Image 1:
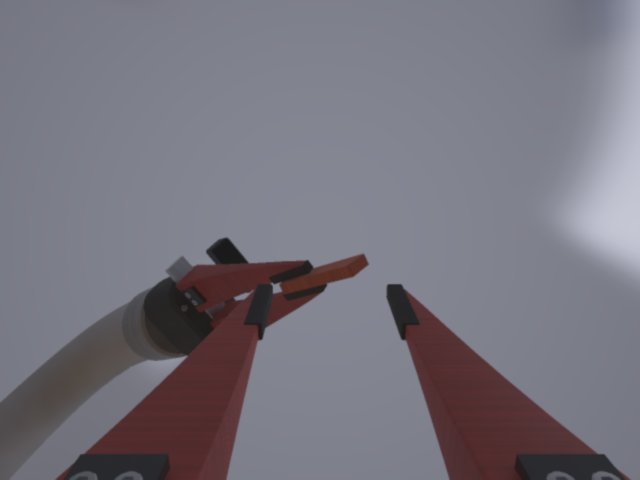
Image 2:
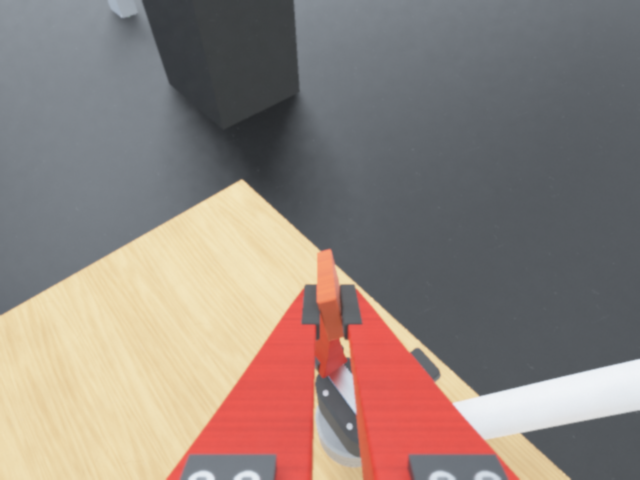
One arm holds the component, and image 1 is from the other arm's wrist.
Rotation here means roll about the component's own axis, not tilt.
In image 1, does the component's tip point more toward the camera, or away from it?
toward
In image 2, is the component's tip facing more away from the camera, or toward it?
away
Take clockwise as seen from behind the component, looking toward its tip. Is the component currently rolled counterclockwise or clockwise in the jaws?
counterclockwise
